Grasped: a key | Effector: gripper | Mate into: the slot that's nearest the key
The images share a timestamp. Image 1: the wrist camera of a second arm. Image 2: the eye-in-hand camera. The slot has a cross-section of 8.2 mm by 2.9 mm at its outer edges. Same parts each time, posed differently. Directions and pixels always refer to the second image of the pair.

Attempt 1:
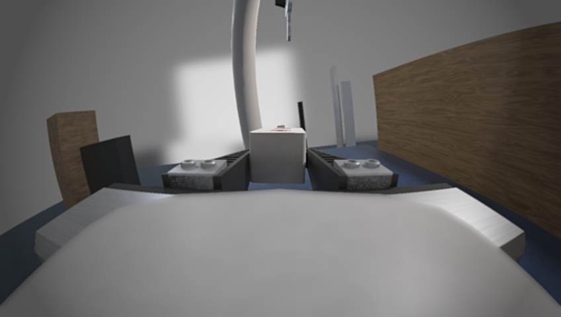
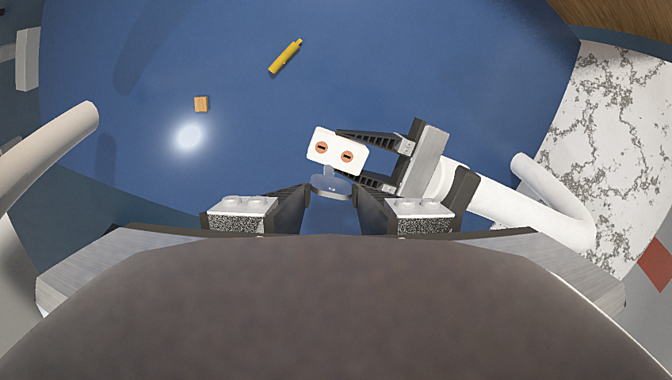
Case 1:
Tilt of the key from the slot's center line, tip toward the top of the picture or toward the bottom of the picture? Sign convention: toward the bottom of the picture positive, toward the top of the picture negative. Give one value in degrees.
0.0

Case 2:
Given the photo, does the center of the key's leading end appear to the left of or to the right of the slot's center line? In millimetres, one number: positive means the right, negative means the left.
5.2

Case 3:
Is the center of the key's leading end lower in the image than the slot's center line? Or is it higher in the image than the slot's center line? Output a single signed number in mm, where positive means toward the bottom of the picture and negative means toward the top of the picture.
-3.1
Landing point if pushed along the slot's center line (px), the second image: [326, 144]
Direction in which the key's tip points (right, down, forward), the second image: [-0.06, -0.40, 0.91]

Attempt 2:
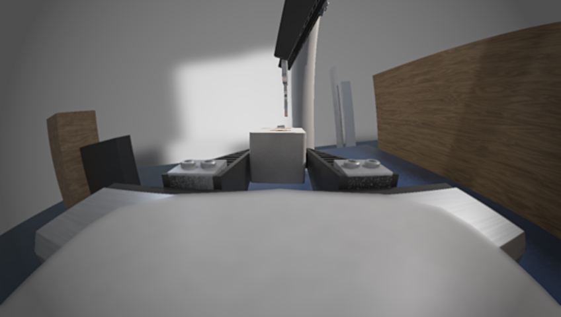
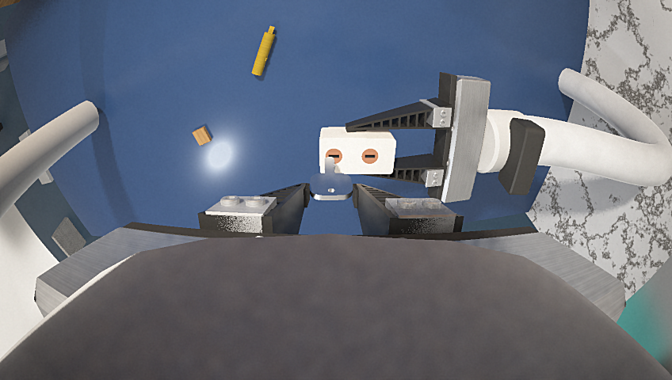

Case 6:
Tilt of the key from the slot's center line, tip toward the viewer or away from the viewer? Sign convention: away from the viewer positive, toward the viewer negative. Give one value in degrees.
-1.6

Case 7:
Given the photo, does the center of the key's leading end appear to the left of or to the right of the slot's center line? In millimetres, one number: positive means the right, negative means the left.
-3.1

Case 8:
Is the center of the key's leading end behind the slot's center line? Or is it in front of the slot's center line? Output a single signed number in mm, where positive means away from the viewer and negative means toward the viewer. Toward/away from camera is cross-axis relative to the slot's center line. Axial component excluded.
-2.6
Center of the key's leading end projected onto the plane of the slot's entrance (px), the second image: [329, 153]
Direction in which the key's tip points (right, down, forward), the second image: [-0.04, -0.54, 0.84]

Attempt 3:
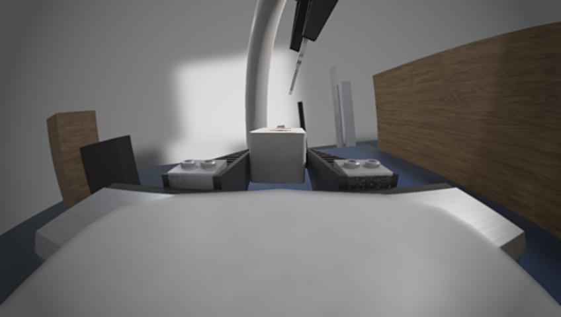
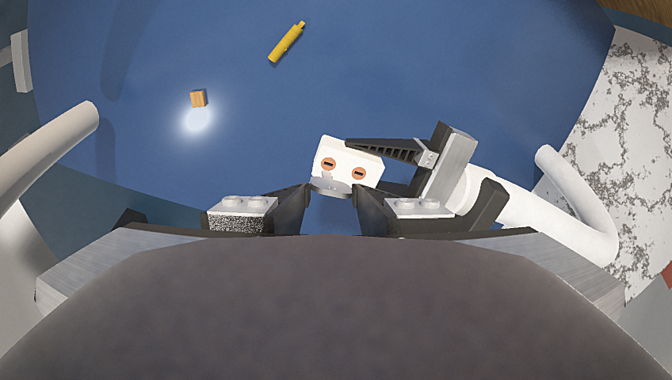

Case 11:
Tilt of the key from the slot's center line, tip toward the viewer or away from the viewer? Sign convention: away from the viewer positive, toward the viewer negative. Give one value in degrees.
13.9

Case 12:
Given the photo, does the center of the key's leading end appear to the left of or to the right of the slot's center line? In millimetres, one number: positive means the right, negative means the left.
-1.5

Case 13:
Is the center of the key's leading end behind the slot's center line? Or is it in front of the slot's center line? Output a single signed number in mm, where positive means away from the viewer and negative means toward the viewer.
-6.2
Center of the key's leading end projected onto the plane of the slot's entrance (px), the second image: [326, 157]
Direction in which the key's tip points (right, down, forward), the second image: [-0.11, -0.30, 0.95]
